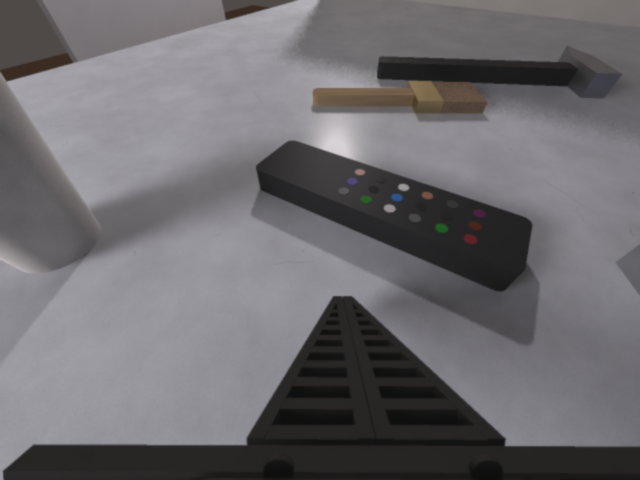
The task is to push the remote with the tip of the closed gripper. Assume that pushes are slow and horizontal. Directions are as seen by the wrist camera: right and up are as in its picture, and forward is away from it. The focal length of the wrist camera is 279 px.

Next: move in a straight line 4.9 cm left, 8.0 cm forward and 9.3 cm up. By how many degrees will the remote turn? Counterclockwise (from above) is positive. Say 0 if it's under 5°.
-11
